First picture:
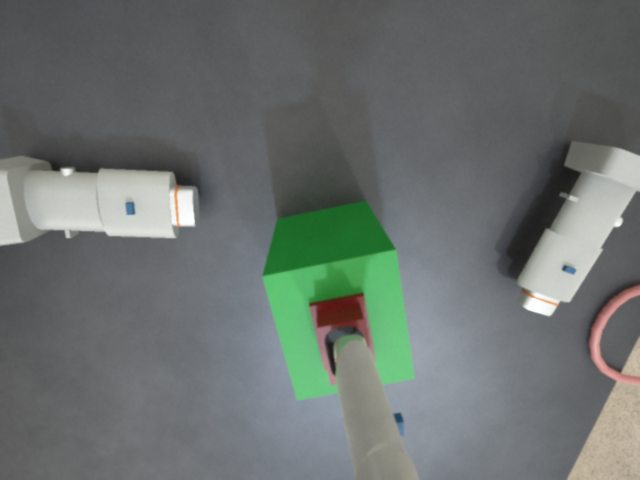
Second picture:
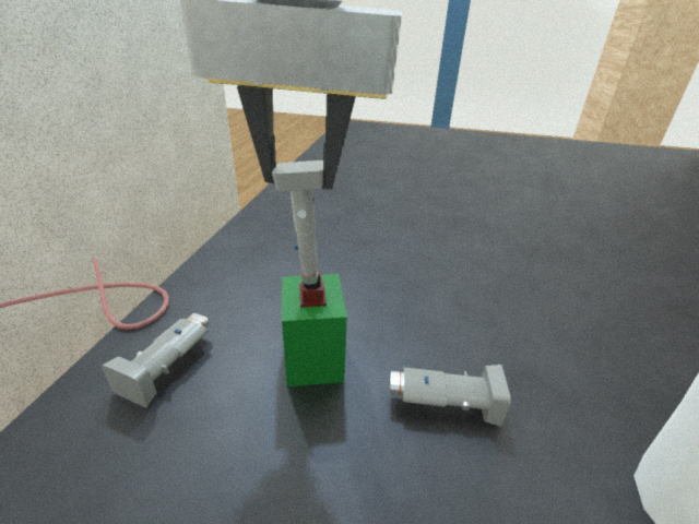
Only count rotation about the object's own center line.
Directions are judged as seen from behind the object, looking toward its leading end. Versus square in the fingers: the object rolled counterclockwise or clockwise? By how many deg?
counterclockwise, 8°

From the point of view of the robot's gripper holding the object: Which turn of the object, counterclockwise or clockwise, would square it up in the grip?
clockwise
